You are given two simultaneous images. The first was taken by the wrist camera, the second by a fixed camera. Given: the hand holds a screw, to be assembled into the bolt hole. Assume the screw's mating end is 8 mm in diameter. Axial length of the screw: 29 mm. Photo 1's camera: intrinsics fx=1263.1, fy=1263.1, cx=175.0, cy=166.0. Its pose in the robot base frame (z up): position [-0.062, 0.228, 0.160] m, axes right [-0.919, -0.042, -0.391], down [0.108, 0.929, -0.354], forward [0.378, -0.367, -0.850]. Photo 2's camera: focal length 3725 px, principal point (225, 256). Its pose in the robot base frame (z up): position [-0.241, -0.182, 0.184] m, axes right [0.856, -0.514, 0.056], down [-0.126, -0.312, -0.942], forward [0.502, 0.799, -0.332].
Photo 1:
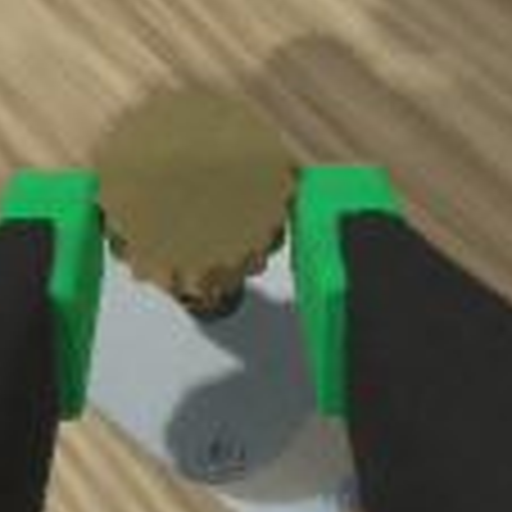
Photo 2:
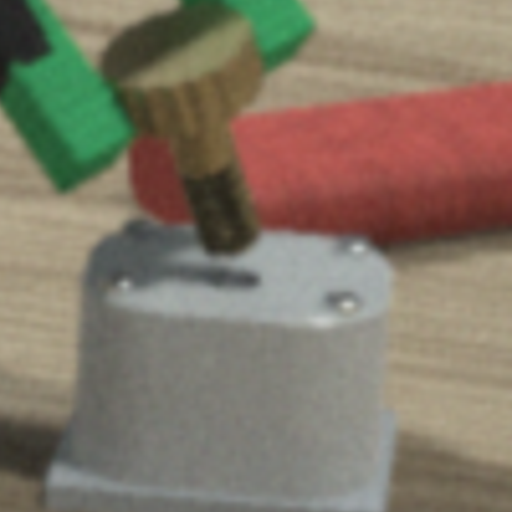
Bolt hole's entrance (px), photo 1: (212, 289)
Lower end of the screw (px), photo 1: (196, 277)
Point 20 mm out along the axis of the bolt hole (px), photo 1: (141, 237)
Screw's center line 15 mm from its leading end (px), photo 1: (195, 230)
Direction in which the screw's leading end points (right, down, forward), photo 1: [0.02, 0.41, 0.91]
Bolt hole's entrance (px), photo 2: (229, 278)
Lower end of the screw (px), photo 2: (231, 242)
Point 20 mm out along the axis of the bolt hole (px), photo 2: (238, 125)
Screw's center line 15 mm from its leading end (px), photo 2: (202, 141)
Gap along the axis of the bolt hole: 4.8 mm
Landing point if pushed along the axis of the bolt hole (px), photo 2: (229, 278)
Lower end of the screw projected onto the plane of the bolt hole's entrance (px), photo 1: (212, 288)
